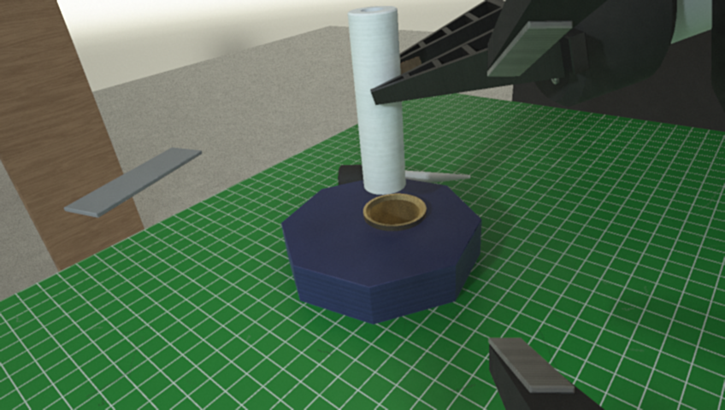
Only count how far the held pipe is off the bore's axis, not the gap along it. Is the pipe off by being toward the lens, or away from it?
Away from the lens, 2.1 mm.

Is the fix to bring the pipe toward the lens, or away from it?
Toward the lens, 2.1 mm.

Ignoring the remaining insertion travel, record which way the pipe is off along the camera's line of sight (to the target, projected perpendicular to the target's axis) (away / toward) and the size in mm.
Away, 2.1 mm

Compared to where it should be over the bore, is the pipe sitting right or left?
left
